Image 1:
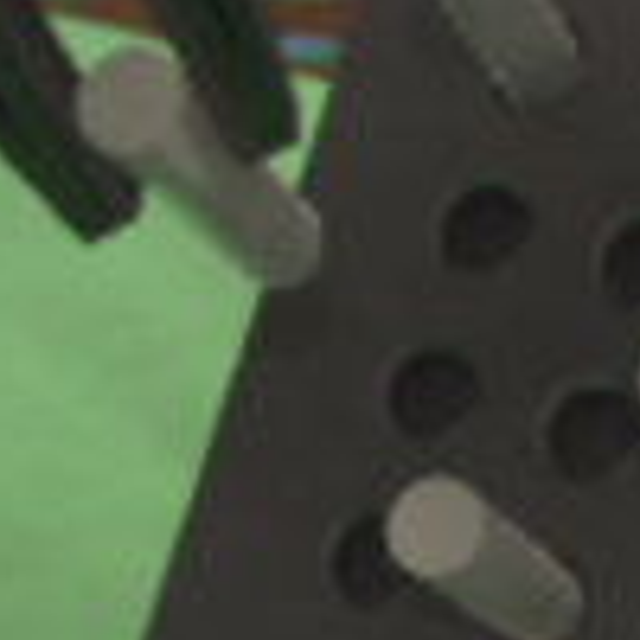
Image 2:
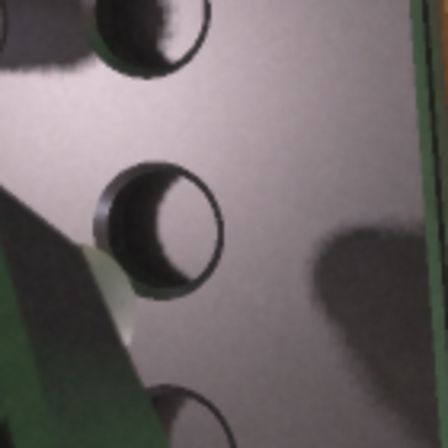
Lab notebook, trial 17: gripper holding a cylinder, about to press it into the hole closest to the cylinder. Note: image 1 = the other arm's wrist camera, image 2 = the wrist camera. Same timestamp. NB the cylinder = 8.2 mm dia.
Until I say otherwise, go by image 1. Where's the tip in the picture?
(295, 260)

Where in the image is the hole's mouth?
(427, 390)

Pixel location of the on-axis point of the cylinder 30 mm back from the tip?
(152, 121)

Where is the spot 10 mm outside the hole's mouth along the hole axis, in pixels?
(390, 356)

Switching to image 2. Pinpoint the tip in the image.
(106, 301)

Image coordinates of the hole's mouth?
(157, 230)

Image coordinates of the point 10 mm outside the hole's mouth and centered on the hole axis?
(113, 240)

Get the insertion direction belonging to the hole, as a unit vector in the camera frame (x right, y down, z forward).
[0.44, 0.08, 0.90]

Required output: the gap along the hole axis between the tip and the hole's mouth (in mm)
24.2 mm

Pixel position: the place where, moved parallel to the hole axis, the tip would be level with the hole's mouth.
(216, 267)

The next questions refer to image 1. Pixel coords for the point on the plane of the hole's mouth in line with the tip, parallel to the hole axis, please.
(394, 352)

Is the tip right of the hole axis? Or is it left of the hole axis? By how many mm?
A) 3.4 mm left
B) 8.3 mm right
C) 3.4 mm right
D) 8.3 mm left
A

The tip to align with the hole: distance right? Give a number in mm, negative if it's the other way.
3.4

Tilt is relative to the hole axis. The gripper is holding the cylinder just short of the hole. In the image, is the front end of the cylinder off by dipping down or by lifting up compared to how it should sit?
up

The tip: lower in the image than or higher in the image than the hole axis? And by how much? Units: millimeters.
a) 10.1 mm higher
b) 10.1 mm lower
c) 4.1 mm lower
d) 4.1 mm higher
d

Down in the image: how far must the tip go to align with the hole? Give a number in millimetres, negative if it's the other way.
4.1

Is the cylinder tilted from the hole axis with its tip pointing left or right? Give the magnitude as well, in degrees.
left, 3 degrees

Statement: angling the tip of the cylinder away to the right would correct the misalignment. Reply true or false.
true
